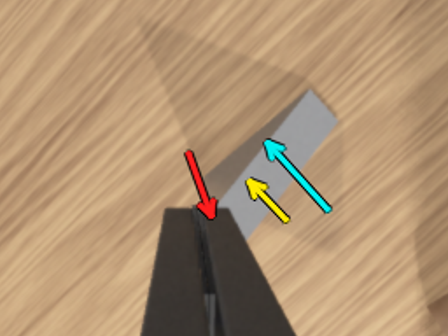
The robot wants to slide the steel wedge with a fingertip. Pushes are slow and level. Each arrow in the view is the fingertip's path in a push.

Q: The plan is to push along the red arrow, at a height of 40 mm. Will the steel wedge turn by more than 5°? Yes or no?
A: Yes
